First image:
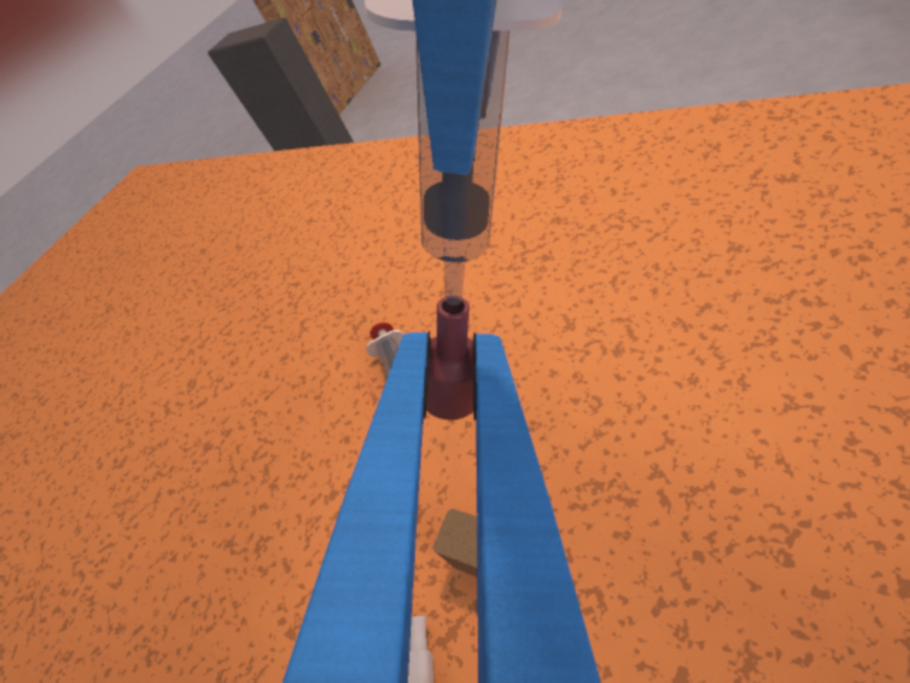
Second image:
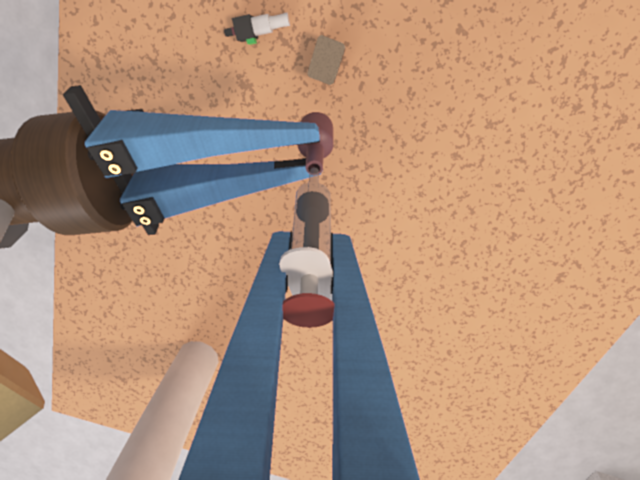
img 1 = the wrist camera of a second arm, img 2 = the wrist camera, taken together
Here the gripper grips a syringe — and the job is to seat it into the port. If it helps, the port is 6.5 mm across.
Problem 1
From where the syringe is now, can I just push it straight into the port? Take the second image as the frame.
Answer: Yes. It's lined up and straight, so slide it straight in.
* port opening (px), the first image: [453, 305]
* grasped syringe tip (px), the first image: [453, 299]
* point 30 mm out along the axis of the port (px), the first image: [456, 213]
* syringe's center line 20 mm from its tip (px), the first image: [455, 239]
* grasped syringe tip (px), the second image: [314, 171]
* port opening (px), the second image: [314, 168]
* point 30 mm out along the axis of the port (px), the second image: [312, 206]
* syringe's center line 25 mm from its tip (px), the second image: [312, 202]
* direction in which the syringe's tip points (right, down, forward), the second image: [0.01, -0.72, 0.69]
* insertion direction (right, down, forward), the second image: [0.01, -0.72, 0.69]
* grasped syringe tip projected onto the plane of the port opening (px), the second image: [314, 168]
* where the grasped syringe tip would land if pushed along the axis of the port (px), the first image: [453, 305]
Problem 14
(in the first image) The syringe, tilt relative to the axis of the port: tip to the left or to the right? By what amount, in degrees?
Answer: 0°
